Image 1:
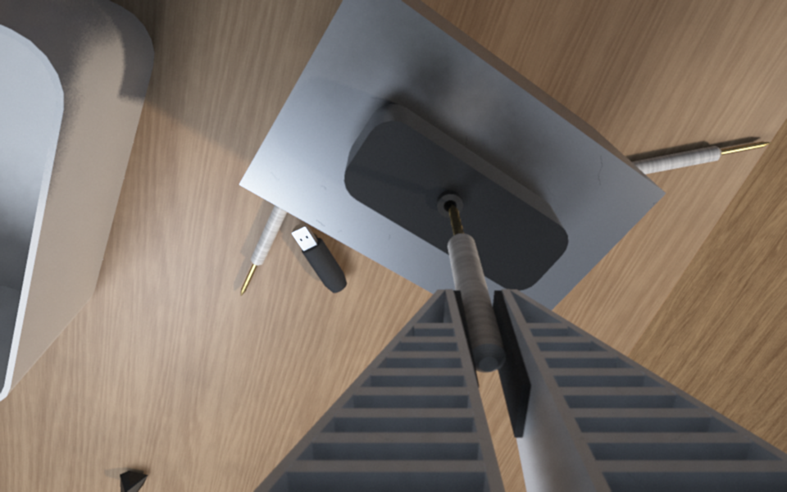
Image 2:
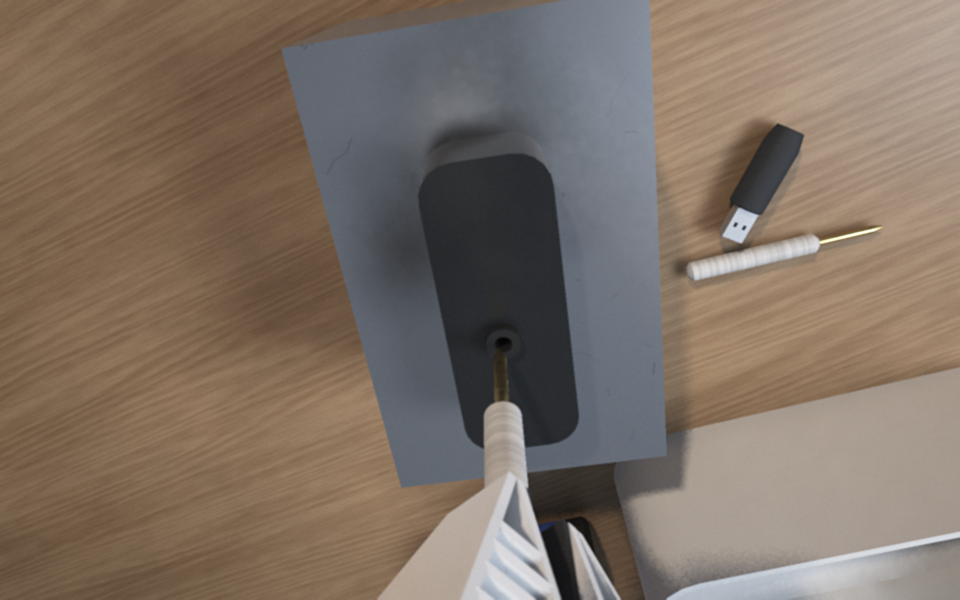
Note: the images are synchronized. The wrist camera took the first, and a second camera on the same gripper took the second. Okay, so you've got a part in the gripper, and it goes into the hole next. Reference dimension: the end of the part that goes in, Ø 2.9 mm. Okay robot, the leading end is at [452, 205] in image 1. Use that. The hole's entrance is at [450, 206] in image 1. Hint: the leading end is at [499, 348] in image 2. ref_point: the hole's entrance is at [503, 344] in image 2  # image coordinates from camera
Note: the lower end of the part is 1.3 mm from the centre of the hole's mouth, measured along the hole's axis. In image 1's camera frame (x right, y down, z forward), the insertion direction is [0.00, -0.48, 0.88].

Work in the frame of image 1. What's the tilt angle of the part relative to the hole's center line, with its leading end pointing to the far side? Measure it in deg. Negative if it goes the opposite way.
0

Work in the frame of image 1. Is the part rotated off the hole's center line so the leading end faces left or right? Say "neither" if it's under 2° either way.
neither

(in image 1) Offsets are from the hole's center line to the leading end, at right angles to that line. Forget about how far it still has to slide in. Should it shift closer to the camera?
No

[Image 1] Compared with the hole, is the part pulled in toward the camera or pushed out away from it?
Pulled in
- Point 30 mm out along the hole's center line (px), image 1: [460, 253]
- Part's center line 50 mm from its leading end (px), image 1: [473, 296]
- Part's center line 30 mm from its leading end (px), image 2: [503, 430]
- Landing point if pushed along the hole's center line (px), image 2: [499, 345]
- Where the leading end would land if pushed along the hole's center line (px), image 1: [451, 203]

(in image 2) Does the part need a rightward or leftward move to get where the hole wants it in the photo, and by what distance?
Rightward, 1.0 mm

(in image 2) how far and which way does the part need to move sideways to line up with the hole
1.0 mm right
